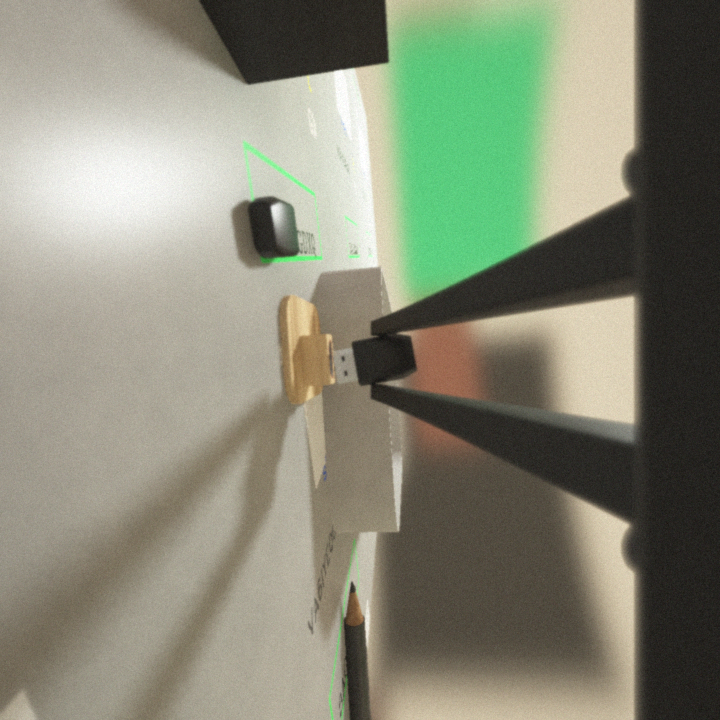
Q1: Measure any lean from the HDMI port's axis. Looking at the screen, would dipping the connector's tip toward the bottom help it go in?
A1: No
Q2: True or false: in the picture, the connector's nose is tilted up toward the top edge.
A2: False
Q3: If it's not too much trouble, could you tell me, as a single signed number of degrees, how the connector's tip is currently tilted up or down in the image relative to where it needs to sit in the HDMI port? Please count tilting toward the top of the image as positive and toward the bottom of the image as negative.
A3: -7°
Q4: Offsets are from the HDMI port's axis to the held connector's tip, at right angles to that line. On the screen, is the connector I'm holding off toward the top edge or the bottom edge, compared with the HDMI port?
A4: bottom
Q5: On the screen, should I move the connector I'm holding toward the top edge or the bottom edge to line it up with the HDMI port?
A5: top
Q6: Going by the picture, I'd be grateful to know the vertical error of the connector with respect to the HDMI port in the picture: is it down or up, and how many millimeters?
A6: Down, 3.8 mm
